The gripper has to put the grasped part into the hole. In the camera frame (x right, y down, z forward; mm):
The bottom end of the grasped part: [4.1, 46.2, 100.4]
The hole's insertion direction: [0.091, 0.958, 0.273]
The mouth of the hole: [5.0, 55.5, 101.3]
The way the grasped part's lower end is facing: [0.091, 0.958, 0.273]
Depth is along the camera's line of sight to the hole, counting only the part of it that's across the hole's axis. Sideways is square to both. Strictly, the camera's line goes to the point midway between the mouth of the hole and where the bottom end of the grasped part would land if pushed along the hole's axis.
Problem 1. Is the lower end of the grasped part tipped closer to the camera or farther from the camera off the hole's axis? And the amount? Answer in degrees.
0°

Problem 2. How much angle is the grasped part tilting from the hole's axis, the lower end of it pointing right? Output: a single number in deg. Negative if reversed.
0

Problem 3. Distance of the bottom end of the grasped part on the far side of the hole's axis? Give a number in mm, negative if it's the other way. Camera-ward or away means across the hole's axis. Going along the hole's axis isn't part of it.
+1.7
